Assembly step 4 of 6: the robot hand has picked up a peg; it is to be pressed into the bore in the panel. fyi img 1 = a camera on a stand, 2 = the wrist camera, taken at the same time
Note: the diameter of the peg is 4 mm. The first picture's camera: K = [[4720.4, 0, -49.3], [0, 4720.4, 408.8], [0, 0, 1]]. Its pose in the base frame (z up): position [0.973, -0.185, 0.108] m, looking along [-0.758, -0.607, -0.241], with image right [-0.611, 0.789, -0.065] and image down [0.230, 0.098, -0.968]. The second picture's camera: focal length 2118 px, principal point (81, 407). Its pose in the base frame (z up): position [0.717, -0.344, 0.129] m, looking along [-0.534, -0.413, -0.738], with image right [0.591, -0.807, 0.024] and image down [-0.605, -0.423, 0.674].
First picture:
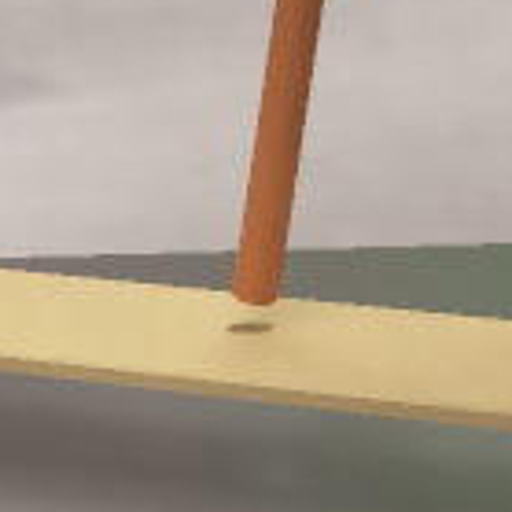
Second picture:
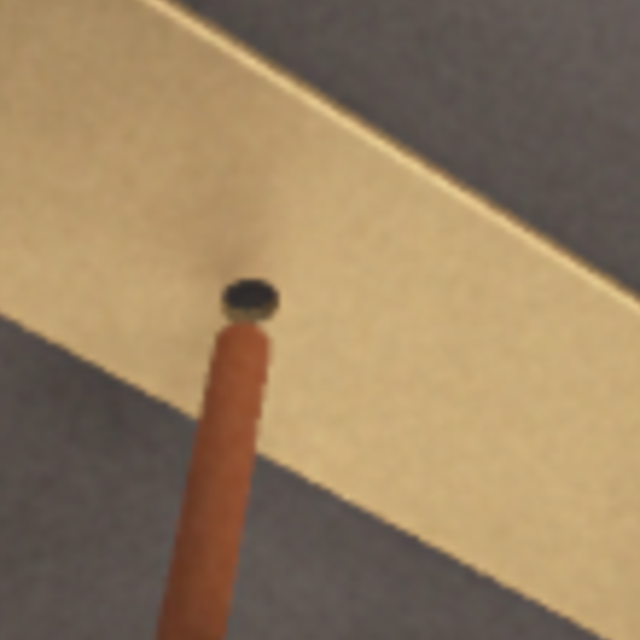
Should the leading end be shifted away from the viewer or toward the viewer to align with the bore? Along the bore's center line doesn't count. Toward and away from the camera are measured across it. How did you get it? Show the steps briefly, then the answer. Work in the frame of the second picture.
The second picture: leading end at (243, 344), bore at (249, 302)
The first picture: leading end at (254, 298), bore at (250, 328)
Let g be the gap along the axis, d the offset away from the second picture's camera, and s the offset to the right in the second picture
s ≈ -0.8 mm
In the second picture it looks 2.9 mm out along the axis: 0.64 g + 0.77 d = 2.9
In the first picture it looks 2.5 mm out along the axis: 0.97 g + 0.22 d - 0.04 s = 2.5
Solving: g = 2.1 mm, d = 2.0 mm
So: toward
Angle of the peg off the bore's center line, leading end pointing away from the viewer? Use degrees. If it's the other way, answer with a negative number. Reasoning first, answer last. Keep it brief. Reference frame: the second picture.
If it were straight, the peg would be seen about 41° from end-on
It's seen about 34° from end-on
Its rear end leans 41 - 34 = 7° toward the viewer, so its leading end points away from the viewer
So: 7
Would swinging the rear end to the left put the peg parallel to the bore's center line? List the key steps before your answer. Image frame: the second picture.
Leading end at (243, 344)
20 mm back along its center line: (210, 523)
If it were straight, that would be at (269, 552)
The difference has a component of 53.8 px to the left
At about 16.05 px/mm, that's 53.8 / 16.05 = 3.4 mm
Its rear end leans asin(3.4 / 20) = 10° that way, so its leading end points to the right
So: no
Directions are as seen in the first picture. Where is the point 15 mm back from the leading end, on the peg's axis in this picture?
(279, 132)
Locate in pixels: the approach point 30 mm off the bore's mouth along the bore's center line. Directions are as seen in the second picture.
(291, 624)
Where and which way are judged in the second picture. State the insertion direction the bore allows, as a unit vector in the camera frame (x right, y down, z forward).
[-0.02, -0.67, 0.74]
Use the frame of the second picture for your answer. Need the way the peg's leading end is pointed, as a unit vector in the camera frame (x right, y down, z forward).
[0.16, -0.58, 0.80]
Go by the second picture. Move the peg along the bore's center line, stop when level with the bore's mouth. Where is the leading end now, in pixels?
(240, 324)
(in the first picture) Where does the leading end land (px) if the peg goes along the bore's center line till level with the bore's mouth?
(255, 322)
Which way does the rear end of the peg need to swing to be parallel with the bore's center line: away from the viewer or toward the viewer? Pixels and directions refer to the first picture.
away
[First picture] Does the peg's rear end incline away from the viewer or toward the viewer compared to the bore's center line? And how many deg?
6° toward
